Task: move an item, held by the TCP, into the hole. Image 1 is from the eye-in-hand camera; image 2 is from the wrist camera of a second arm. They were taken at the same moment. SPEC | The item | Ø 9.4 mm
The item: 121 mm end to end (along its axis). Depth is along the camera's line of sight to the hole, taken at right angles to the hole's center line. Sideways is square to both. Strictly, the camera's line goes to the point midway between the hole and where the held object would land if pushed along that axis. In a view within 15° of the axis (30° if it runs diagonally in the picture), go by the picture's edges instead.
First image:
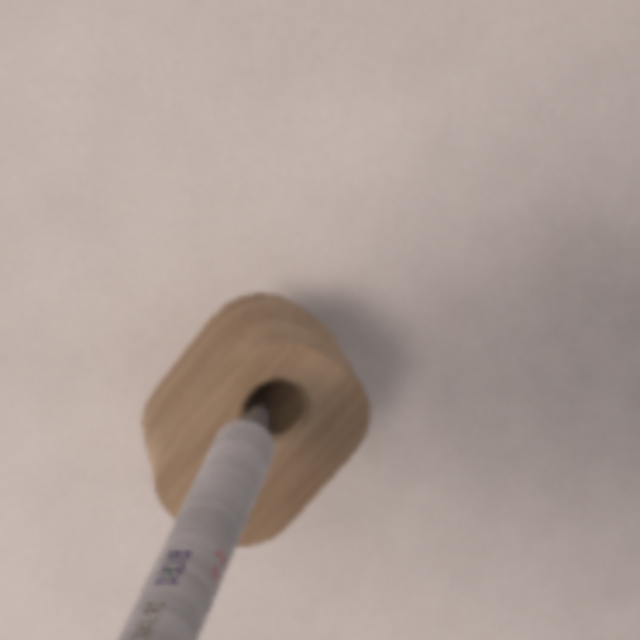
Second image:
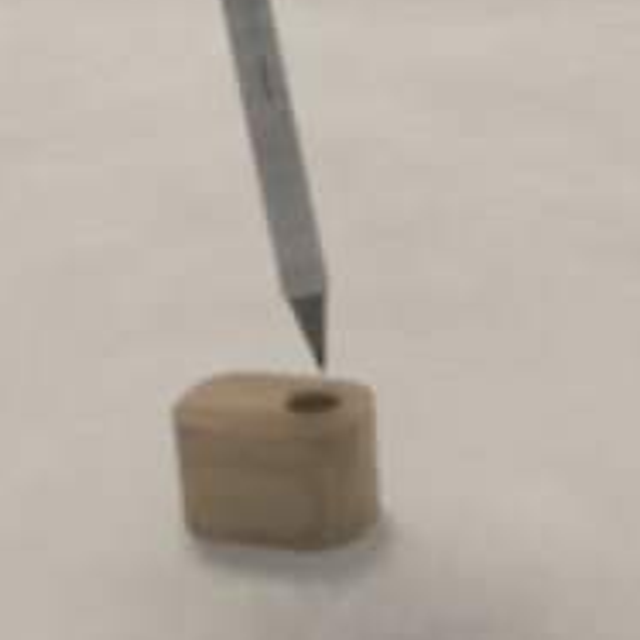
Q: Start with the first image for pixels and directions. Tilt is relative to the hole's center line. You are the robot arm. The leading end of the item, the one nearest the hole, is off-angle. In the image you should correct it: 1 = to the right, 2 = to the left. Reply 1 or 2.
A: 2
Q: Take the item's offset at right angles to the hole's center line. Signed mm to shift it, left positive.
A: -1 mm
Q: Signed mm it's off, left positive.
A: 1 mm
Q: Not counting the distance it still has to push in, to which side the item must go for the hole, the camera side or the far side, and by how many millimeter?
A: To the far side, 4 mm.
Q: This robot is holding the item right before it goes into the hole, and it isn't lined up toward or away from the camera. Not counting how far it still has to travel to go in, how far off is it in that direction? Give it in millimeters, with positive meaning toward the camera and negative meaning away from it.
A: +4 mm
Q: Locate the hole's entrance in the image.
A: (274, 410)
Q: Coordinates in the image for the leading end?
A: (264, 403)
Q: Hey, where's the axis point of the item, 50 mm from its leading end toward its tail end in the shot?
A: (189, 570)
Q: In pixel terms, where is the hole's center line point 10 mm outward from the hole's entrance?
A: (285, 436)
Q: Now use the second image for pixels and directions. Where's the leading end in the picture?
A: (323, 372)
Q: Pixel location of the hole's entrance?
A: (312, 400)
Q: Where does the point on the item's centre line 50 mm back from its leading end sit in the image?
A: (268, 113)
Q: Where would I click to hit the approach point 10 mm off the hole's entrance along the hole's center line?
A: (308, 351)
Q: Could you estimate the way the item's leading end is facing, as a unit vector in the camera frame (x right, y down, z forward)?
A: [0.20, 0.97, 0.16]
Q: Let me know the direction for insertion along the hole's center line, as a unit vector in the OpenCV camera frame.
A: [0.04, 0.88, 0.48]
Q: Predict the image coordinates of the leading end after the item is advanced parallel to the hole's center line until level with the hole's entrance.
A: (324, 392)
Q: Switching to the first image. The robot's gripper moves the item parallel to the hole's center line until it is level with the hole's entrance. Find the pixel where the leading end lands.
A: (259, 393)
